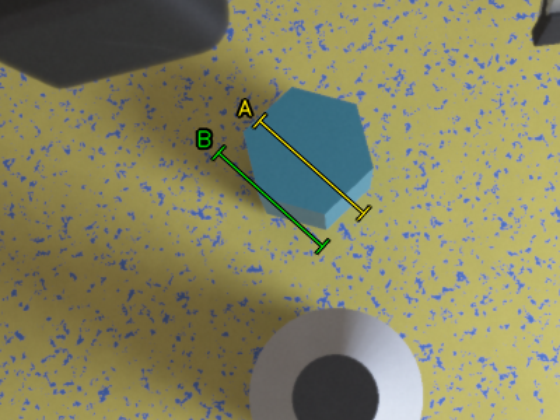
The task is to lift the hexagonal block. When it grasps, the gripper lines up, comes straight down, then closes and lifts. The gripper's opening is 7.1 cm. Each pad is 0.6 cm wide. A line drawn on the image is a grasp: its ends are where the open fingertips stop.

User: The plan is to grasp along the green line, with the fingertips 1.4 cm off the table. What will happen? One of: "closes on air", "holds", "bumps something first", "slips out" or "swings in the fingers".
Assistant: slips out
